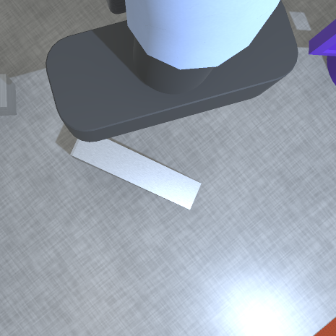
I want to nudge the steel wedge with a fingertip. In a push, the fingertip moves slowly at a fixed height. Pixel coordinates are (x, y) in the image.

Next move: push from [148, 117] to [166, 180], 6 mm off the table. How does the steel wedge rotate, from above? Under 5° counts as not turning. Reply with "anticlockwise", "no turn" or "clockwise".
clockwise
